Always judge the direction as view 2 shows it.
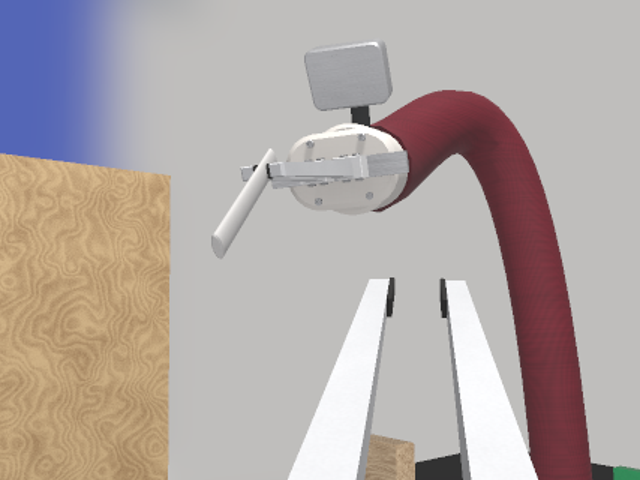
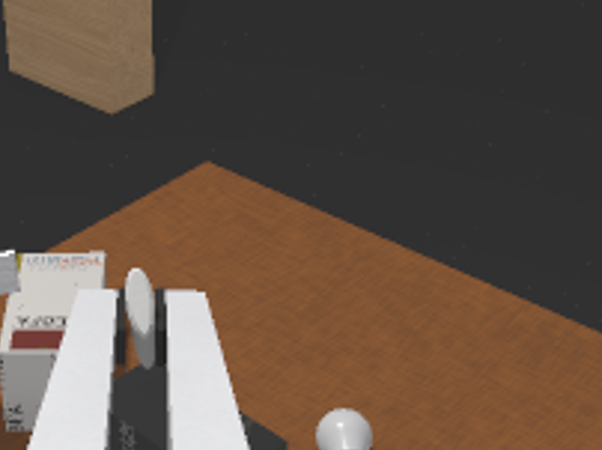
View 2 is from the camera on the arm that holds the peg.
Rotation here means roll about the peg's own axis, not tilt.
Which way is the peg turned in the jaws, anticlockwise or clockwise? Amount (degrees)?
Anticlockwise, 9.4°
